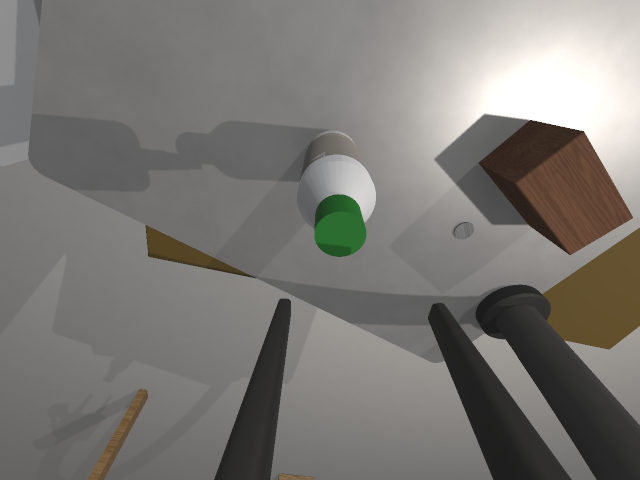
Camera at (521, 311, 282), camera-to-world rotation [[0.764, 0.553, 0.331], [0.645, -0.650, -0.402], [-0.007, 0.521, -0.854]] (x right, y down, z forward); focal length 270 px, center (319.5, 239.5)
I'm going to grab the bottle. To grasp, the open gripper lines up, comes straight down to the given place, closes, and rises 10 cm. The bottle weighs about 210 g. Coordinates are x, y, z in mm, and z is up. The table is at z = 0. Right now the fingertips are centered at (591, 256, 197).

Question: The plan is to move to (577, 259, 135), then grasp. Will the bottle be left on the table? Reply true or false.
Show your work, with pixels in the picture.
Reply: Open fingertips: (286, 219) and (386, 222)
Their height above the table: 135 mm
Way in: clear.
The fingers overlap it by 22 mm from their tips.
Width at the pads: 27 mm
Once gripped, the pads press on it head-on.
Weight: about 210 g
Center of mass: (333, 179), 3 mm horizontally from the middle of where it's gripped
The pads can hold that.
Answer: false

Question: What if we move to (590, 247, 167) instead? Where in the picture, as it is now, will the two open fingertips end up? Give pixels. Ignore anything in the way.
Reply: (285, 274) and (397, 278)

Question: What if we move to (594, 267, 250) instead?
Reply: (308, 441) and (545, 447)

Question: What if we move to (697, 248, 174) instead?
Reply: (418, 364) and (511, 367)

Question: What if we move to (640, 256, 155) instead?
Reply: (359, 295) and (456, 298)

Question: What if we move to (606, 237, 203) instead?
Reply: (290, 354) and (422, 358)

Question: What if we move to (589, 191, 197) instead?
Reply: (214, 372) and (328, 375)

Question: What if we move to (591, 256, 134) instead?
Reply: (300, 234) and (396, 237)

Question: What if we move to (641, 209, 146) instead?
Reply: (314, 324) and (398, 326)
